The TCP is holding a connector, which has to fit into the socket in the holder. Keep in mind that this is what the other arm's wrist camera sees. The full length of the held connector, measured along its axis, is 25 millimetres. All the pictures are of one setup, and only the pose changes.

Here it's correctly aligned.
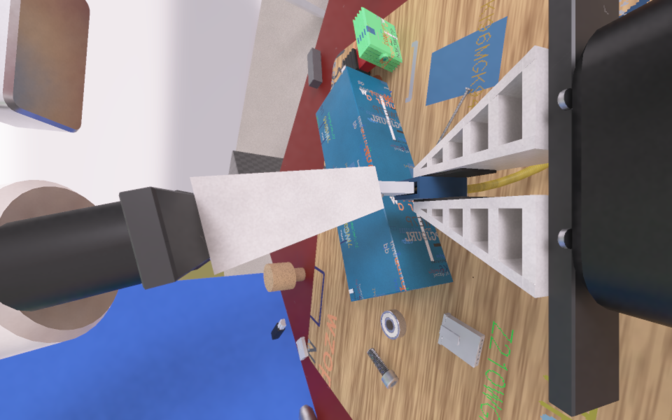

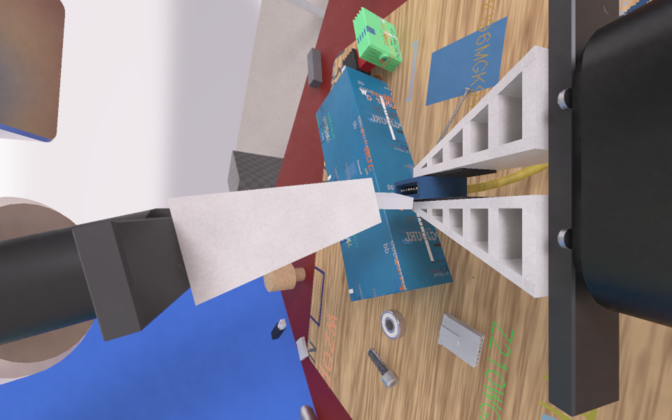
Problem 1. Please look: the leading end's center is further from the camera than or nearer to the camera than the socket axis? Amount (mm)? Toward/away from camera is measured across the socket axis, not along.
6.3 mm nearer
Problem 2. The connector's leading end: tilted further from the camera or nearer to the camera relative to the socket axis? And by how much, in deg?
1° nearer
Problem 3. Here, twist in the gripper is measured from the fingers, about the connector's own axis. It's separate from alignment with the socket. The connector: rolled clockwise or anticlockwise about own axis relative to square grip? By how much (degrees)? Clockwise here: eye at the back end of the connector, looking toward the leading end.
9° clockwise
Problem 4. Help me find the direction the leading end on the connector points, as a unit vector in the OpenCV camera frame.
[0.98, 0.01, 0.19]

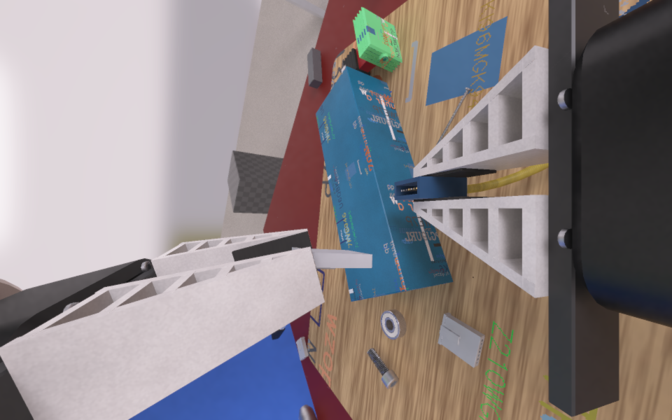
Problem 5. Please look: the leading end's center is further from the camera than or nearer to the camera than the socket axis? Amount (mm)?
12.7 mm nearer
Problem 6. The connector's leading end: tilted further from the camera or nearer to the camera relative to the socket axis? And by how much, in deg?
12° further
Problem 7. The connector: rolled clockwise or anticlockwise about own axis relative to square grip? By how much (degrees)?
13° anticlockwise
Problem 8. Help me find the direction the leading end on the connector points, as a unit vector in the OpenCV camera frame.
[0.91, 0.10, 0.40]

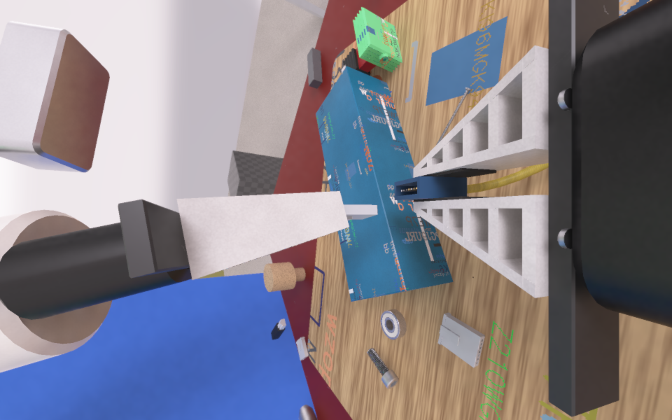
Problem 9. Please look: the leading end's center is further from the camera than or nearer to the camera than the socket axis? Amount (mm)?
19.7 mm further
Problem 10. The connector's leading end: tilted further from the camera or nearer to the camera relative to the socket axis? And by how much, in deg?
4° further
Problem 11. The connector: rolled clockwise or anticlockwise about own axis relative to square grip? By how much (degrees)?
0°
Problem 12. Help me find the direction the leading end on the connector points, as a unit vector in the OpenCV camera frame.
[0.96, 0.00, 0.28]
